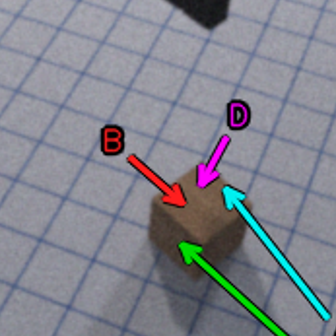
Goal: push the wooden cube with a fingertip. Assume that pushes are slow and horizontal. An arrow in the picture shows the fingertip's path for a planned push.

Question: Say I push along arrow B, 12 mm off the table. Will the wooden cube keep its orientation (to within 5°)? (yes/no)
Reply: yes
